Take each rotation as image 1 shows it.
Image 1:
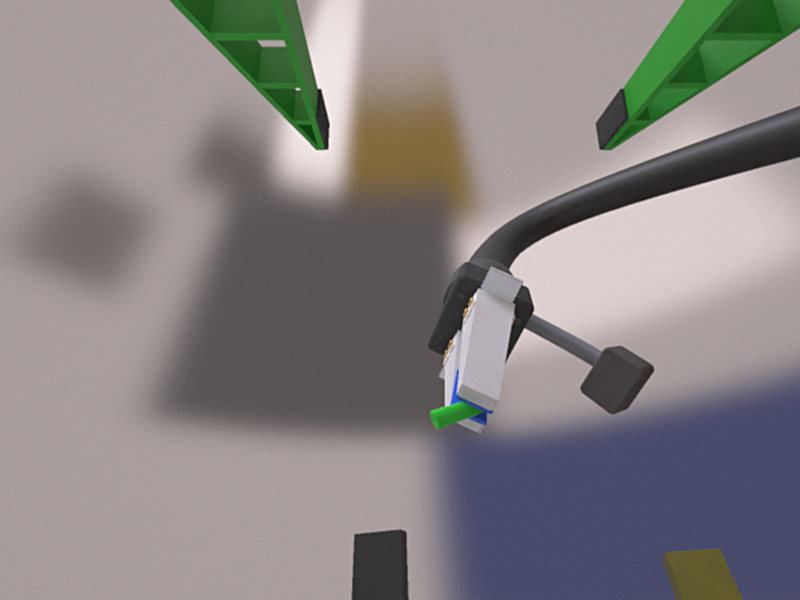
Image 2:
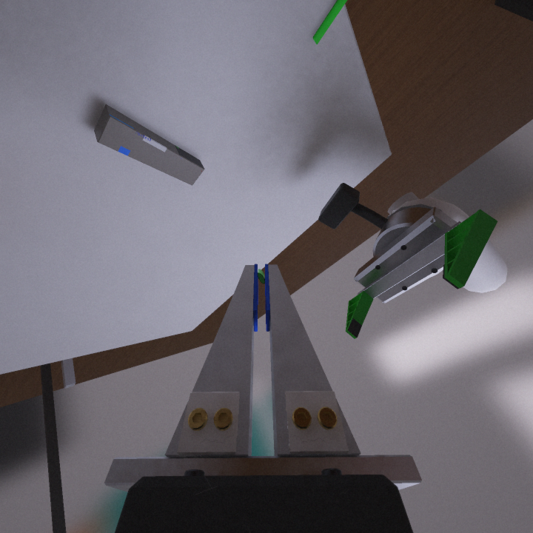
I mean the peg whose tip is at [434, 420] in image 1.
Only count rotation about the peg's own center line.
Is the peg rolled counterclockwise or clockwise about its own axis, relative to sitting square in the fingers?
Clockwise
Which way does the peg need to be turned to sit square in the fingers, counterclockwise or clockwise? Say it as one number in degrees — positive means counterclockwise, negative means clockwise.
29
